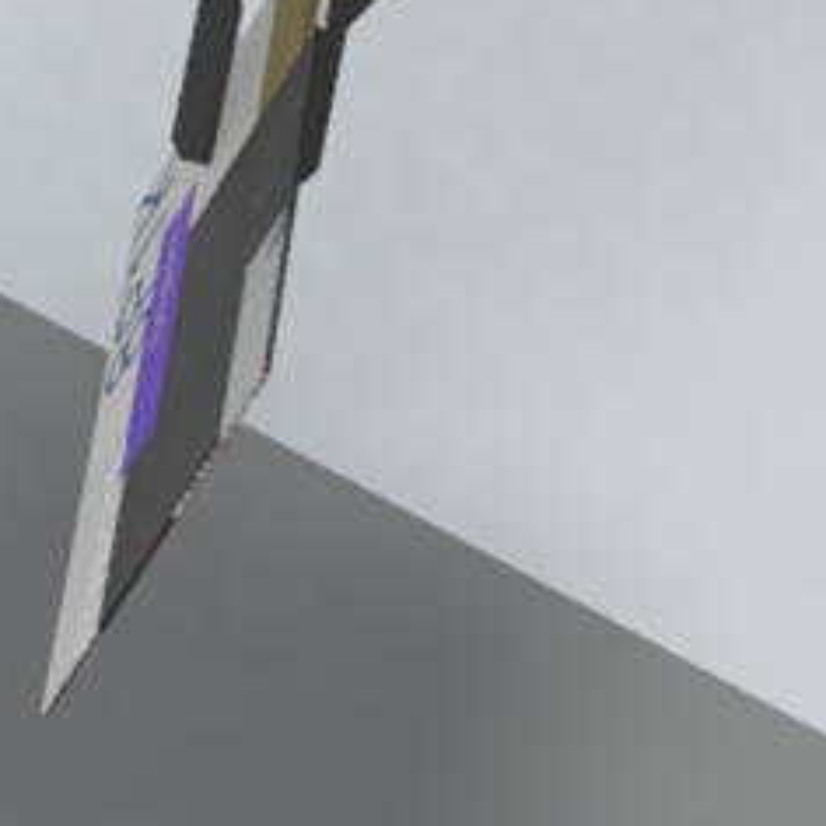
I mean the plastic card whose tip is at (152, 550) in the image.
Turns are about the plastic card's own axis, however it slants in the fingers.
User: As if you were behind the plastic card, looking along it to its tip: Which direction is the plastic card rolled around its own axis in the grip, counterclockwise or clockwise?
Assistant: counterclockwise
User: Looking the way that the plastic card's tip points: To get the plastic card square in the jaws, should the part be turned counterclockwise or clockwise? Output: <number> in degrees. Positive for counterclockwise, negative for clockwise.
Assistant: -15
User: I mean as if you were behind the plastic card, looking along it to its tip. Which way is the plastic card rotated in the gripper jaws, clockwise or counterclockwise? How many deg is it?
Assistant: counterclockwise, 15 degrees
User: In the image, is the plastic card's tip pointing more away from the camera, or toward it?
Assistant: toward
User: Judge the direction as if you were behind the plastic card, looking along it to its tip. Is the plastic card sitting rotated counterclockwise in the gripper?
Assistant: yes
